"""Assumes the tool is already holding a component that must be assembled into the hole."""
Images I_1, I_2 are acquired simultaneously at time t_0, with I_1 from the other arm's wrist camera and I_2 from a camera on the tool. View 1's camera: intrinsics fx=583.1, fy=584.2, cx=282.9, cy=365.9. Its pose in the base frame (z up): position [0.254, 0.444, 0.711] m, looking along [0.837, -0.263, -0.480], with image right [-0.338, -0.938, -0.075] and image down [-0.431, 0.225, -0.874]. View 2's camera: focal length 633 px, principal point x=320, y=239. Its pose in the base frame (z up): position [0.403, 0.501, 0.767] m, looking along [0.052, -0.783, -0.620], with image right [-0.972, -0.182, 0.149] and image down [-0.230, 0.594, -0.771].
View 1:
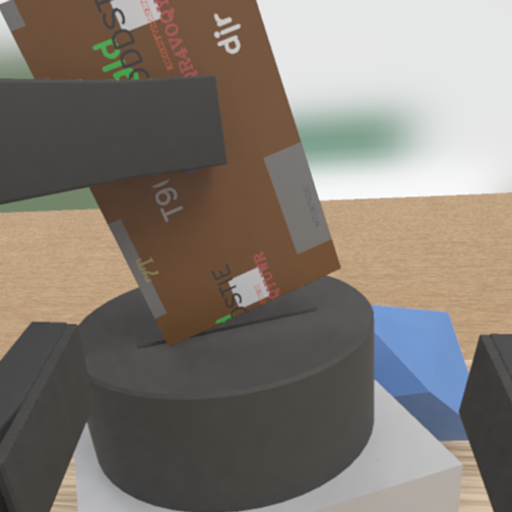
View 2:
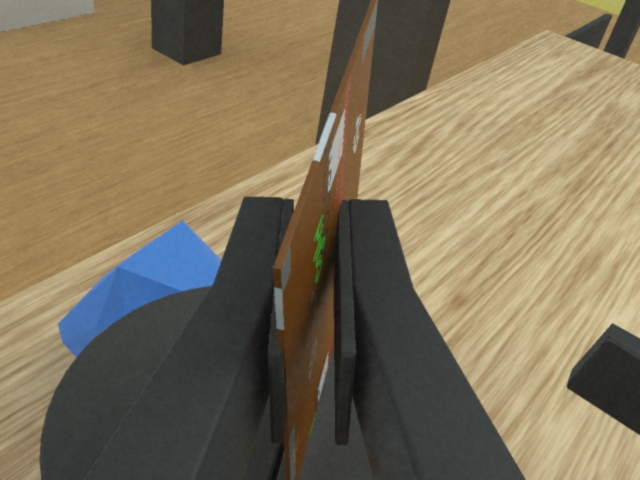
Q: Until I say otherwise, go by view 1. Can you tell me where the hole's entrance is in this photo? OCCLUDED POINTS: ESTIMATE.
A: x=231, y=327
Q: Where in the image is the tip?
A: x=256, y=306
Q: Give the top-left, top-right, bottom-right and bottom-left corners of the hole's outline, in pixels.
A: x=143, y=345, x=312, y=308, x=314, y=310, x=143, y=347
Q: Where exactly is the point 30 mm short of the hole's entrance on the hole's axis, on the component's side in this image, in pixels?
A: x=218, y=226
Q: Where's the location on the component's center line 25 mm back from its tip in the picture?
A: x=223, y=224
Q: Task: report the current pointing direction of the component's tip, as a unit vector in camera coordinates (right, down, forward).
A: [0.33, 0.82, 0.46]
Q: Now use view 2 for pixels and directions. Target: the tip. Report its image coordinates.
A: x=320, y=387
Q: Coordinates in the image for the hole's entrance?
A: x=288, y=423
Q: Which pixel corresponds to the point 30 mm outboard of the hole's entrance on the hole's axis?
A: x=305, y=337
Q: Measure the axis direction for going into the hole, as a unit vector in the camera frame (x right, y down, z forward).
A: [-0.15, 0.77, 0.62]
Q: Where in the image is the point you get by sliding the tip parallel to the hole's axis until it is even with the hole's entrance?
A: x=316, y=406
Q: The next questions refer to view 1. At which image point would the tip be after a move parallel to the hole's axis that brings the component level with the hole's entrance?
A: x=258, y=329
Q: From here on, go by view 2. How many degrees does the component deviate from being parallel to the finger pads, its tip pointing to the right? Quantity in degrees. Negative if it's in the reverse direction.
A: 0
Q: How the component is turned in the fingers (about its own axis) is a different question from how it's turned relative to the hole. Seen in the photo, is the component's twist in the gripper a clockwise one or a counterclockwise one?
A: It's a clockwise twist.
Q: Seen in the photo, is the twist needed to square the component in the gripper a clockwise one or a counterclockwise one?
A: It's a counterclockwise twist.
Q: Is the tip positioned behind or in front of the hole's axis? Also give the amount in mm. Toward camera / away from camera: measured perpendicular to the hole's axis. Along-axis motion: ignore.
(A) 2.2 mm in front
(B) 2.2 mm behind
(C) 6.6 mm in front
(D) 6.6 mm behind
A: D
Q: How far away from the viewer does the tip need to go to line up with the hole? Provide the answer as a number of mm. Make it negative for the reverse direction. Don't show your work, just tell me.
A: -6.6
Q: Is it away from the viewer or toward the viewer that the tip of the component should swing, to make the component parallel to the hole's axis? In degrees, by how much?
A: 14° toward
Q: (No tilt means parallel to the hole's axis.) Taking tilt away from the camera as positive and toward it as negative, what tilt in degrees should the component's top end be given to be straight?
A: +14°
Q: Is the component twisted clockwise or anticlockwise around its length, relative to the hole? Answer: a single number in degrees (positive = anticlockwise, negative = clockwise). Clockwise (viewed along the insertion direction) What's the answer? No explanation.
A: -2
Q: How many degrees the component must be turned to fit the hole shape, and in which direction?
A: 2° counterclockwise
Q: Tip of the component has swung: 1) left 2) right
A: 2
